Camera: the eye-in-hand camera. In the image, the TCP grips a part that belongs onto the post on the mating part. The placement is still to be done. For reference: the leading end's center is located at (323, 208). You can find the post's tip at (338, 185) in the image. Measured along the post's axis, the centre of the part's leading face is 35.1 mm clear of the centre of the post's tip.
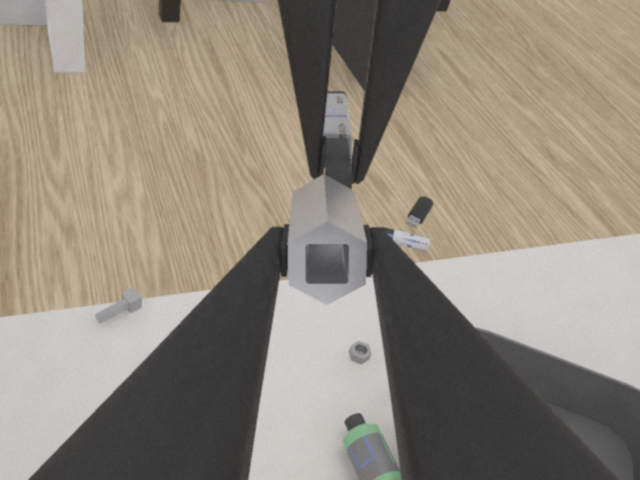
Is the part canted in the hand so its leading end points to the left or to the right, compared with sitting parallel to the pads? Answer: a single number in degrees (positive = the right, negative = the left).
-1

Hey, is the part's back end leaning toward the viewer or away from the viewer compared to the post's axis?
toward

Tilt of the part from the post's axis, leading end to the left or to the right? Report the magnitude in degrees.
left, 1°

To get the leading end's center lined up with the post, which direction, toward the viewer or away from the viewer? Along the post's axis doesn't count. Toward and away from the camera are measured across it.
away

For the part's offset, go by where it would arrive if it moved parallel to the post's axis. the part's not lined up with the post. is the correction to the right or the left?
to the right

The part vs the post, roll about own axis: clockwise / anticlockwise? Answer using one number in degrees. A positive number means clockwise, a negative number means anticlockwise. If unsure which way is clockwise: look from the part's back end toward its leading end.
0

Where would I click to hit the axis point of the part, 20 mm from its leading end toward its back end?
(325, 231)

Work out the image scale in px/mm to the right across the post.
2.9

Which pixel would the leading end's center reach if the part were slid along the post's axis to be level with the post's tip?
(324, 173)
